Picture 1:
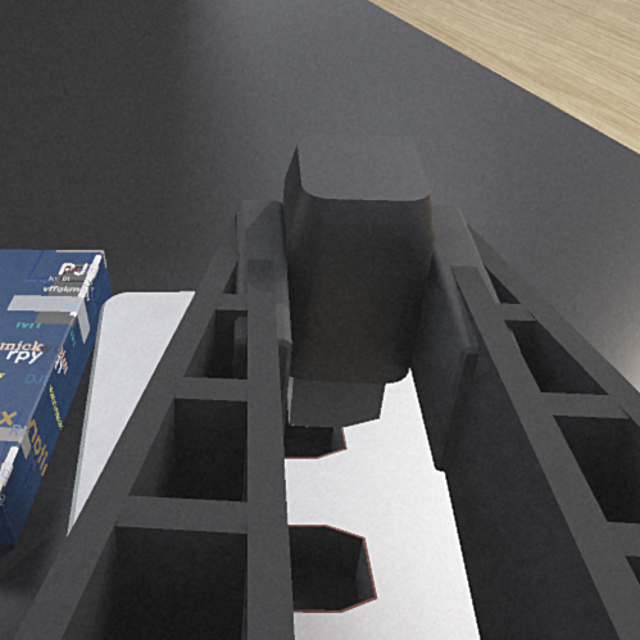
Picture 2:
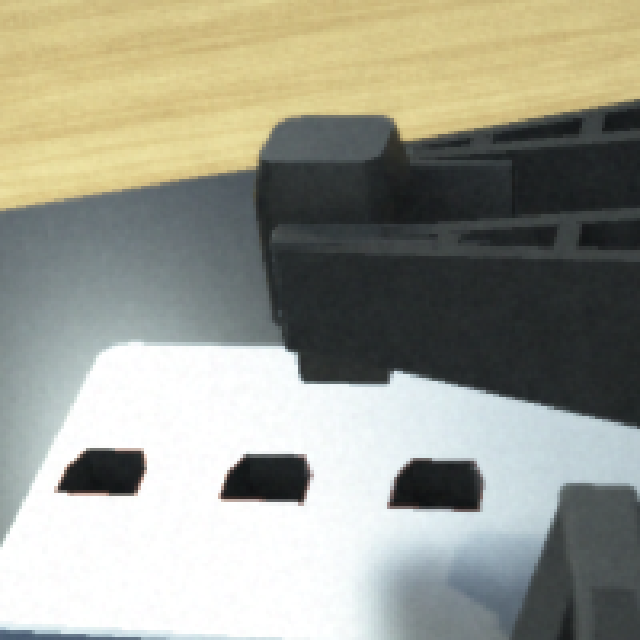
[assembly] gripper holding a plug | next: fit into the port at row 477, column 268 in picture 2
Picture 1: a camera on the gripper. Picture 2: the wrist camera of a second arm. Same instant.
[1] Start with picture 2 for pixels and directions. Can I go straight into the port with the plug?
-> No. Turn the plug 3° counterclockwise, as seen from its rear end. Move the plug 17.1 mm left and 3.7 mm farther from the camera. Then push it straight in.
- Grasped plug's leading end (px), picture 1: (331, 394)
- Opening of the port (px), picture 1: (303, 426)
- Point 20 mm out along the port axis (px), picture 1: (312, 346)
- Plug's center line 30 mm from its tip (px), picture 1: (352, 229)
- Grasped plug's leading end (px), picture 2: (352, 362)
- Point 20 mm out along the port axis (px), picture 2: (255, 386)
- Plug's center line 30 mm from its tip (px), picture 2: (334, 197)
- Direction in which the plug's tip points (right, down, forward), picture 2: [0.11, 0.72, 0.68]
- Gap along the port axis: 24.9 mm
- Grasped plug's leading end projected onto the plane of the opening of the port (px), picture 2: (362, 479)
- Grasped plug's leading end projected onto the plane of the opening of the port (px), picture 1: (317, 498)
